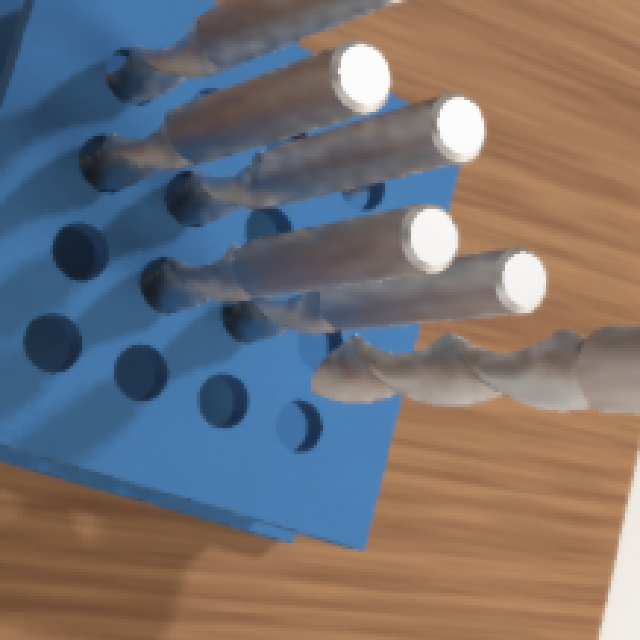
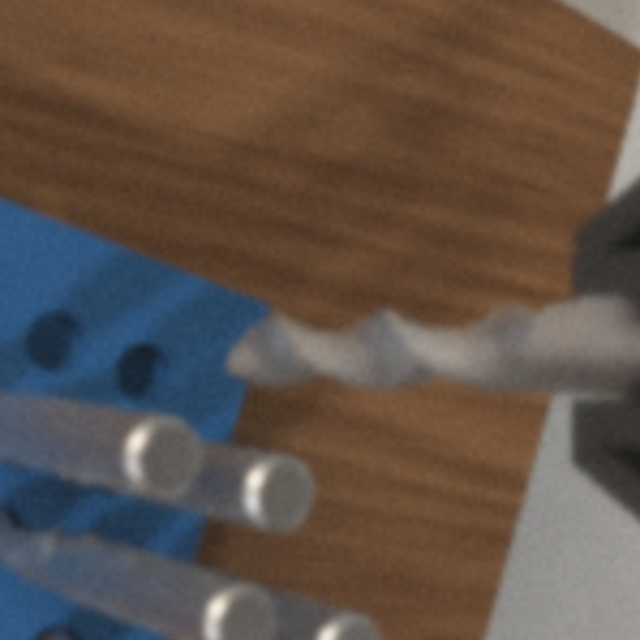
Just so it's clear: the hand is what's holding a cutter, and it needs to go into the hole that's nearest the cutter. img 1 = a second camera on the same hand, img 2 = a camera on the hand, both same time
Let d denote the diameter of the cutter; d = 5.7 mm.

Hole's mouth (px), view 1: (141, 372)
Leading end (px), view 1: (333, 368)
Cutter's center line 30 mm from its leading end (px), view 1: (546, 369)
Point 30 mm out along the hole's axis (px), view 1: (283, 361)
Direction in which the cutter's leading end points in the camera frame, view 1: [-0.62, -0.03, 0.78]
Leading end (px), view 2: (252, 348)
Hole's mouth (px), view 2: (55, 342)
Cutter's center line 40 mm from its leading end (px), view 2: (595, 349)
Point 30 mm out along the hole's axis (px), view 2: (198, 355)
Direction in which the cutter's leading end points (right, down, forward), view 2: [-0.62, -0.03, 0.78]
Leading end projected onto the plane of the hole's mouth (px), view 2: (56, 332)
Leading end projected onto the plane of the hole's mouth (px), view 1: (140, 382)

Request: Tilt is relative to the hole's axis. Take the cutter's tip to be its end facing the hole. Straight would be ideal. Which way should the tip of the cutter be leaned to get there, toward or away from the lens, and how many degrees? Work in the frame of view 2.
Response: Away from the lens, 2°

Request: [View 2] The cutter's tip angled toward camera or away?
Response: toward

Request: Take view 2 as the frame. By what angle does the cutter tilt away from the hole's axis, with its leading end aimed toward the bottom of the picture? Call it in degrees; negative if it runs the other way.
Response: 2

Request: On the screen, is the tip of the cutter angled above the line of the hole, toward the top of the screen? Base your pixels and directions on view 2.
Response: No
